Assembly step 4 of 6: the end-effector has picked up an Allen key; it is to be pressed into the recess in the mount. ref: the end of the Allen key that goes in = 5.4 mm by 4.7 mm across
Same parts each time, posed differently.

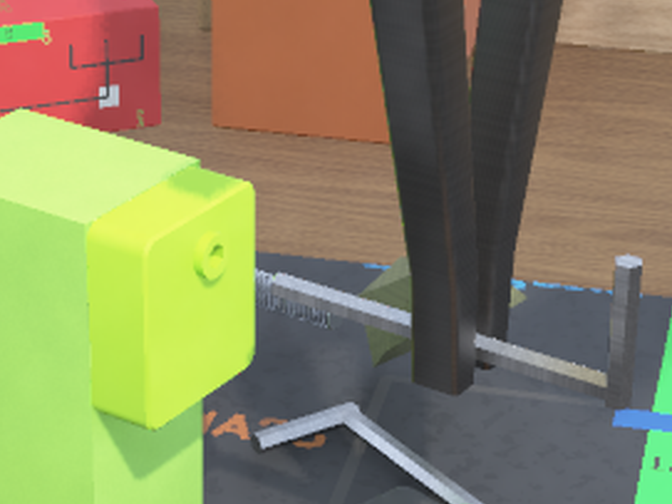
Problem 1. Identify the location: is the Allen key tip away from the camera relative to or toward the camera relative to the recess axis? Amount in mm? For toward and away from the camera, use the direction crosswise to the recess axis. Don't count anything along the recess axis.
toward, 1.1 mm

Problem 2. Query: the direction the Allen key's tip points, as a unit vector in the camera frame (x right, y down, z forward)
[-0.81, -0.25, 0.53]

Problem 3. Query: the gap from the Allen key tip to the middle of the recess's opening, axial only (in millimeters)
16.3 mm

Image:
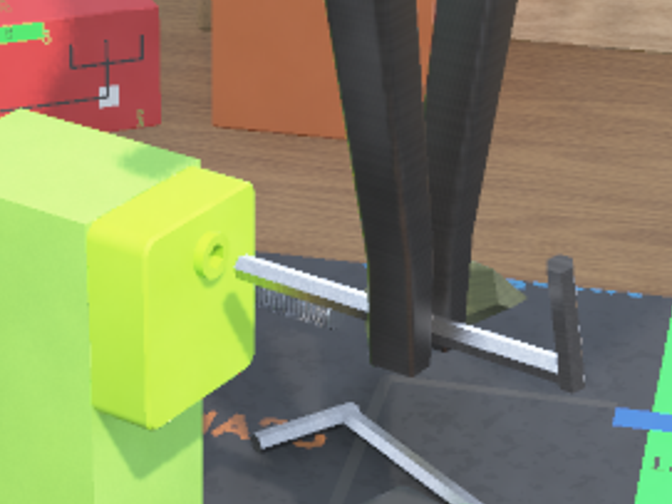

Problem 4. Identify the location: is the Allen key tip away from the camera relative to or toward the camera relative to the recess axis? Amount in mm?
toward, 1.1 mm

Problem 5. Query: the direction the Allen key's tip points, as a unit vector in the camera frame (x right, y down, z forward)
[-0.80, -0.26, 0.54]

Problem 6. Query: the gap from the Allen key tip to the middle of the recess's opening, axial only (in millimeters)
6.8 mm

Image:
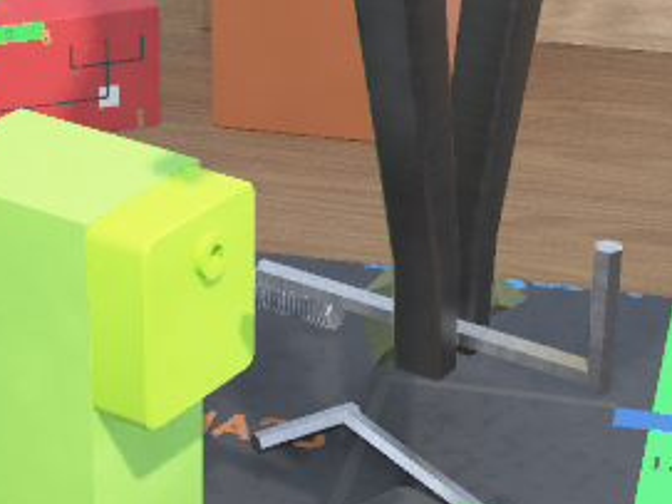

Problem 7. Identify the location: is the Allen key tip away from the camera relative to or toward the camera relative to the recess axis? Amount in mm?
0.0 mm

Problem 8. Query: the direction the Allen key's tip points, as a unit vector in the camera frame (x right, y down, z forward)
[-0.81, -0.25, 0.53]

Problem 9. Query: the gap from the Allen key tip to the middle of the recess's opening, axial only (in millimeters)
11.3 mm

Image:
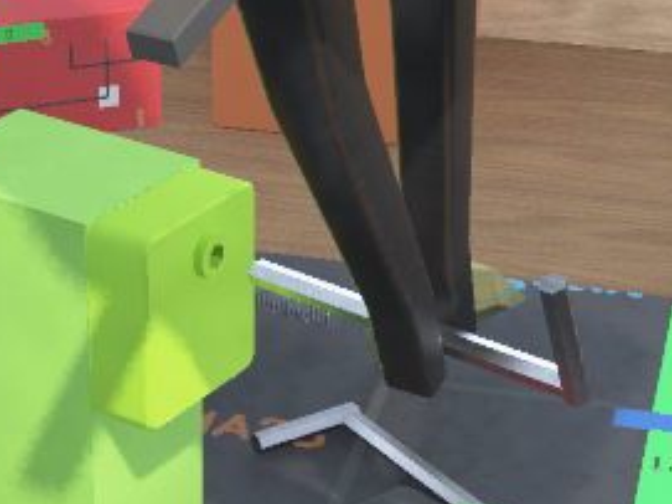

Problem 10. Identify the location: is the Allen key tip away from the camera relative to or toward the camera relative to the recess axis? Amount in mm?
toward, 1.5 mm

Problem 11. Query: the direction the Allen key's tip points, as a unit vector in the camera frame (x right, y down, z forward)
[-0.76, -0.28, 0.59]

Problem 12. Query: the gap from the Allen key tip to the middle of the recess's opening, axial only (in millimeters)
10.9 mm
